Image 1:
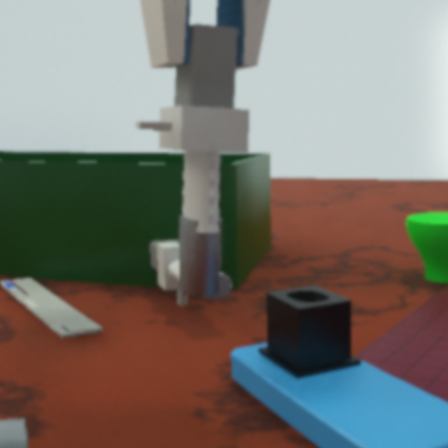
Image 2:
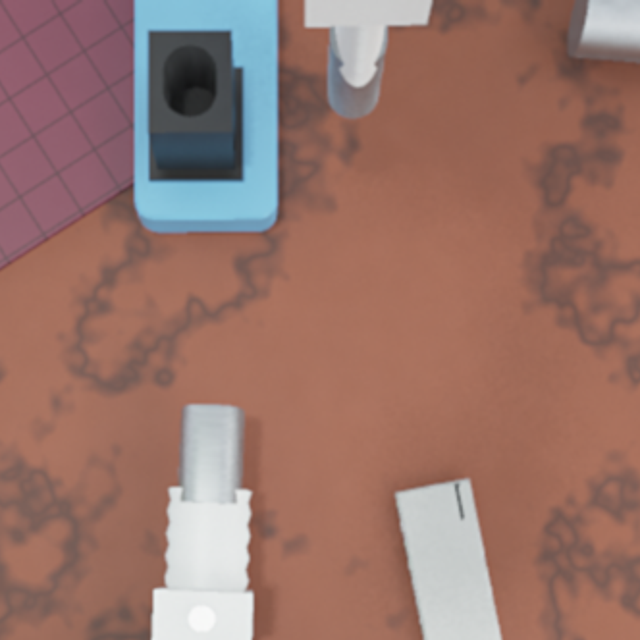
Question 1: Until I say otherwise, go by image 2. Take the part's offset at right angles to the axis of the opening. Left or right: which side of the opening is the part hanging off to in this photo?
right
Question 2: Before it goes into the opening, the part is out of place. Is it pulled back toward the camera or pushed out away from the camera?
Pulled back
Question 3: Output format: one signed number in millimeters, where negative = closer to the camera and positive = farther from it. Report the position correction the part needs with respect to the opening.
3
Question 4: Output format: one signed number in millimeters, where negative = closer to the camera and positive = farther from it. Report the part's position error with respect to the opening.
-3
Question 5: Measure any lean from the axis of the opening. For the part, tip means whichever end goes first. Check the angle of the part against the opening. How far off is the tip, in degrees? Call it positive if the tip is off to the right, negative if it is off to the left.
+2°
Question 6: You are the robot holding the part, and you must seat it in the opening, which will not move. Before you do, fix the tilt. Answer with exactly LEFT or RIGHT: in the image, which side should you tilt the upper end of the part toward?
RIGHT
